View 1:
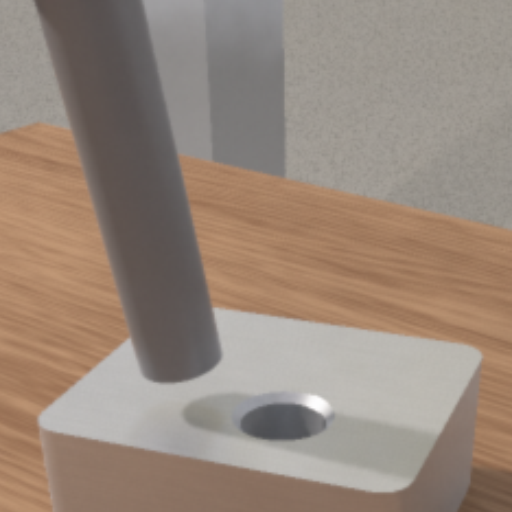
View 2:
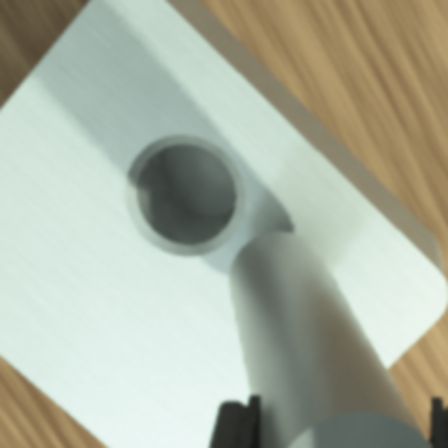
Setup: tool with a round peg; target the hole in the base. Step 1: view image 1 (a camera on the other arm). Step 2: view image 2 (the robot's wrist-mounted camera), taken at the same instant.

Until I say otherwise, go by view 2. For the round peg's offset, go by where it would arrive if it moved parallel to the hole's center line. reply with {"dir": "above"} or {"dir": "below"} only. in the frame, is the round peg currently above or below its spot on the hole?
{"dir": "below"}
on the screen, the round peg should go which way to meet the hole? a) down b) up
b
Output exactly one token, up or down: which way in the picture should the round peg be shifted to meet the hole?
up
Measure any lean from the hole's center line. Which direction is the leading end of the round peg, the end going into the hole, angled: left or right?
left
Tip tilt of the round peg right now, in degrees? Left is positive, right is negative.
+10°
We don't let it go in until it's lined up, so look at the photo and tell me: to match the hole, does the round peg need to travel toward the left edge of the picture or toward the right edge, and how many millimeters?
Toward the left edge, 19.3 mm
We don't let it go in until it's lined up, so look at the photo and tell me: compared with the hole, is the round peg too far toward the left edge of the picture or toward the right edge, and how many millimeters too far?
Toward the right edge, 19.3 mm
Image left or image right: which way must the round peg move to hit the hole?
Image left
